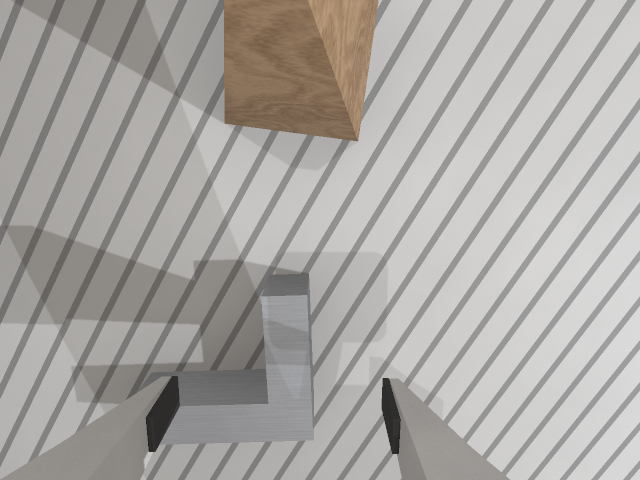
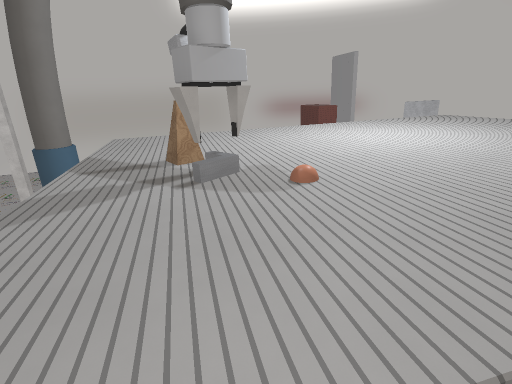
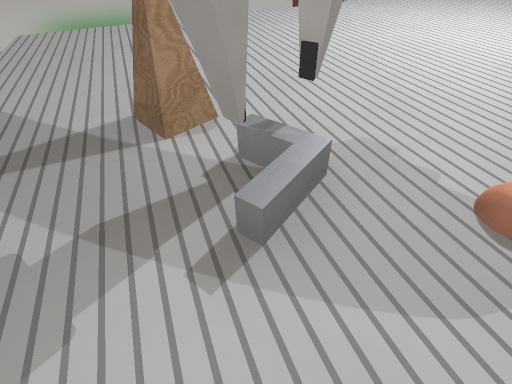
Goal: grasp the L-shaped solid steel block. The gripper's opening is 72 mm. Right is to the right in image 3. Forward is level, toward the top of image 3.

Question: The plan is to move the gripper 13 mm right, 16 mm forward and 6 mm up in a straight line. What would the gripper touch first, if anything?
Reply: Nothing
